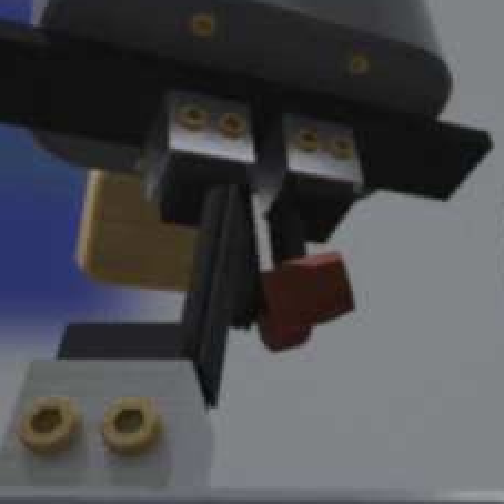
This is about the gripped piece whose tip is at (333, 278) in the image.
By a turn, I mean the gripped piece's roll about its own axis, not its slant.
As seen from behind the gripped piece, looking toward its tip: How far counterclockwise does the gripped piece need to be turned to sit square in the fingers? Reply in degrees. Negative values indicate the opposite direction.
17
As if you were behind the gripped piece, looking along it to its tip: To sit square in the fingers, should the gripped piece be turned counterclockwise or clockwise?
counterclockwise
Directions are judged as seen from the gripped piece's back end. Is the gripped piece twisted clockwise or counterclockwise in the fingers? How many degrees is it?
17 degrees clockwise
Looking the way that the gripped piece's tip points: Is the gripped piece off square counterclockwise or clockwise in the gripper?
clockwise
